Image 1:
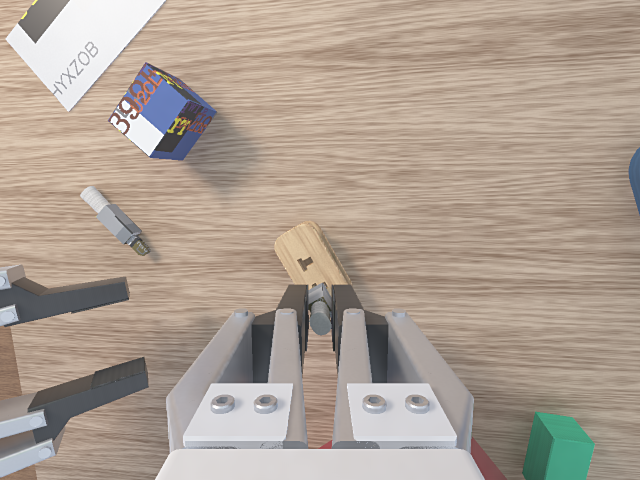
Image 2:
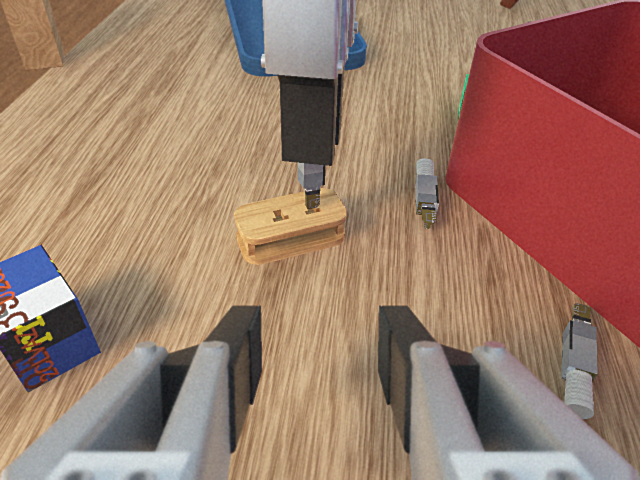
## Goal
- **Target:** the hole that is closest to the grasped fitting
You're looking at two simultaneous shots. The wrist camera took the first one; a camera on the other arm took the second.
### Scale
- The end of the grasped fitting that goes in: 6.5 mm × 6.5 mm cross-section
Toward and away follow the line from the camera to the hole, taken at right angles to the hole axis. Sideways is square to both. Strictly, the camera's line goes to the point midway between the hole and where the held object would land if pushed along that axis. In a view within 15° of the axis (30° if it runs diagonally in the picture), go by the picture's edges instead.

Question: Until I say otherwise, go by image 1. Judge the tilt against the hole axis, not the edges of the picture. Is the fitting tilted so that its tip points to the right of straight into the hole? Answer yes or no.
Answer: no
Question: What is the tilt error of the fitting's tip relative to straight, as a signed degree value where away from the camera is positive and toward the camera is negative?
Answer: +4°
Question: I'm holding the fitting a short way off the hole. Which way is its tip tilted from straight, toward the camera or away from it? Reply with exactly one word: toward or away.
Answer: away
